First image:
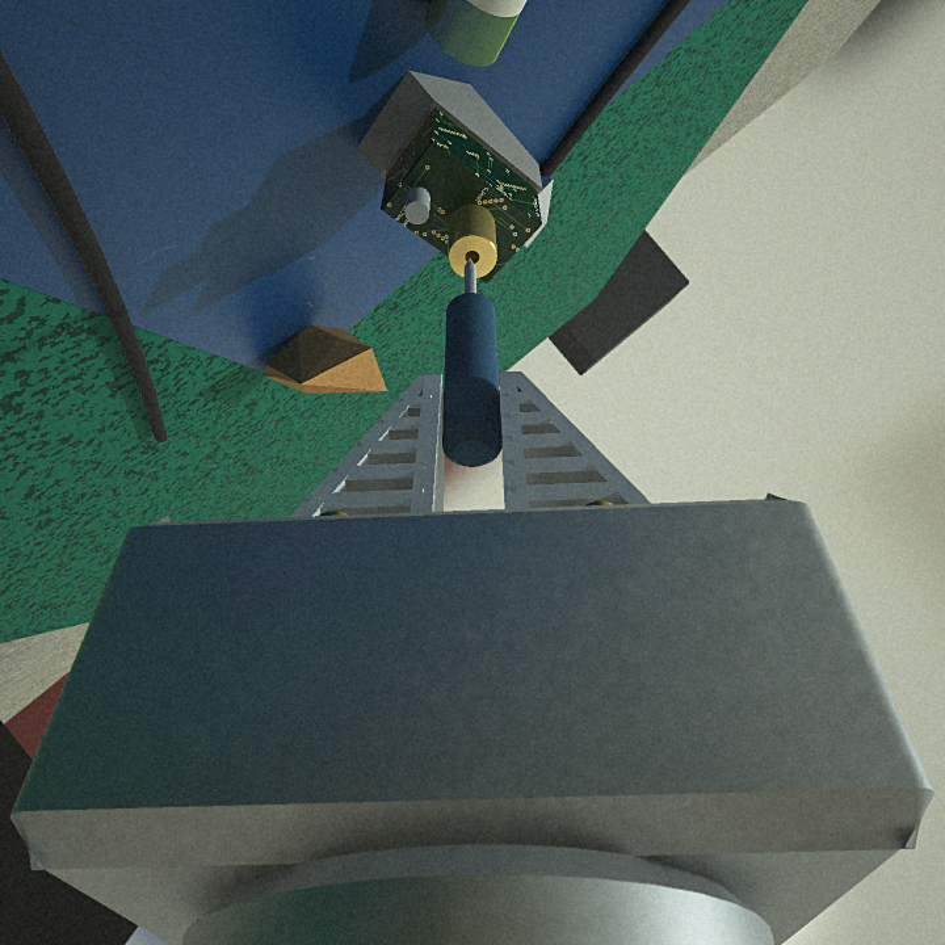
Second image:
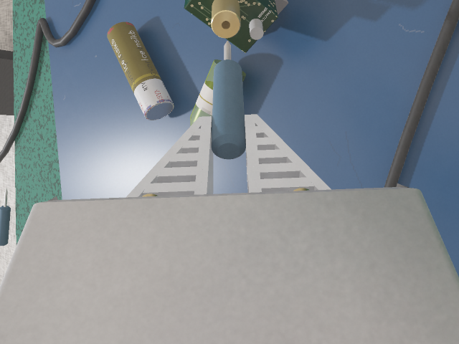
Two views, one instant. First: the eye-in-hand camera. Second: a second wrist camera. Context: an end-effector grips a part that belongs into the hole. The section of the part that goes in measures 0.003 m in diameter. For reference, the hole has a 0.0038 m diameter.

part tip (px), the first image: (469, 258)
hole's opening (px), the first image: (472, 257)
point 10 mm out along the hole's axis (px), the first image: (472, 277)
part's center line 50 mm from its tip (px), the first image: (471, 386)
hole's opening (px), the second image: (225, 25)
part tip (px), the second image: (227, 41)
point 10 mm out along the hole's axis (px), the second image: (225, 36)
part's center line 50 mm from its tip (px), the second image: (228, 113)
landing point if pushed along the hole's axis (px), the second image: (227, 33)
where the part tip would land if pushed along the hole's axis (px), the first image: (469, 244)

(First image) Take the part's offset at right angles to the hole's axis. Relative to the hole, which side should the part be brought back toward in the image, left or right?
Right

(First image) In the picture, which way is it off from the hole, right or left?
left

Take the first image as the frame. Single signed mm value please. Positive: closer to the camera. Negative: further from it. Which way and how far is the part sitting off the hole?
3.7
